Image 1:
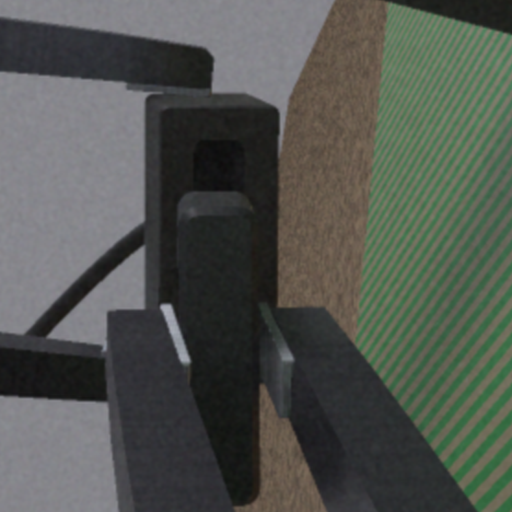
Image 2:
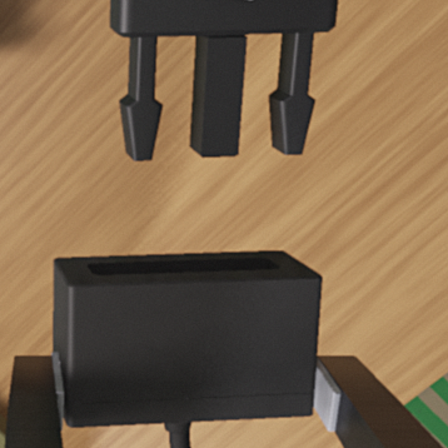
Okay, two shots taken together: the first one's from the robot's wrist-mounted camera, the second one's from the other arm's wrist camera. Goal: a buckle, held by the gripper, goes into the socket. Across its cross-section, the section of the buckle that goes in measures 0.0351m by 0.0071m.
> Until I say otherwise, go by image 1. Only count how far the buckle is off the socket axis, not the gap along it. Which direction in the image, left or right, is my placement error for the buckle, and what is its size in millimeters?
Left, 4.4 mm
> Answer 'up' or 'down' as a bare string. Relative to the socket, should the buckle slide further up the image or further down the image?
up
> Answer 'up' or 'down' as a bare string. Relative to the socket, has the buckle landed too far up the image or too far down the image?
down
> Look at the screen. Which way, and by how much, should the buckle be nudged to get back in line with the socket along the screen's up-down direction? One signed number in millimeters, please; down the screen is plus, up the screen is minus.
-3.7 mm
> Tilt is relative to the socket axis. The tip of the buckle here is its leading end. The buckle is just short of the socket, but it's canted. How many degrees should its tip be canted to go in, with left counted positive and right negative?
+6.2°
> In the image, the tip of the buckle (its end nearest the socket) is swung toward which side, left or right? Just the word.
right
